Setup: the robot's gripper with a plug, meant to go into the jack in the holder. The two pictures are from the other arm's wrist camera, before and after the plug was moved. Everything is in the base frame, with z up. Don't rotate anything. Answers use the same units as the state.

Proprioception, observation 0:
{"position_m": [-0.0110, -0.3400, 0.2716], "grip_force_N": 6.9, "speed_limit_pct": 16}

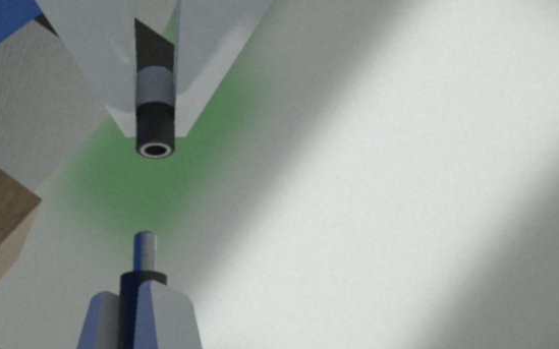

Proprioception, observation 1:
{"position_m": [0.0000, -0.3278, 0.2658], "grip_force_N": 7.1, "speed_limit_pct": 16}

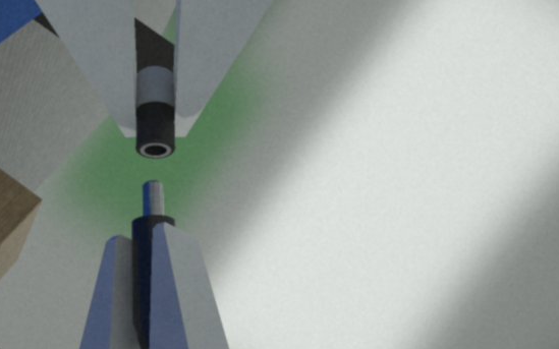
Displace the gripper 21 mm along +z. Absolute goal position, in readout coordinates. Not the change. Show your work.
Now at [0.0000, -0.3278, 0.2658]
Move by [0.0000, 0.0000, 0.0210]
x: 0.0000 + 0.0000 = 0.0000
y: -0.3278 + 0.0000 = -0.3278
z: 0.2658 + 0.0210 = 0.2868
So: [0.0000, -0.3278, 0.2868]
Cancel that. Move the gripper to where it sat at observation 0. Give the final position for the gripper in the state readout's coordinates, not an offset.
[-0.0110, -0.3400, 0.2716]
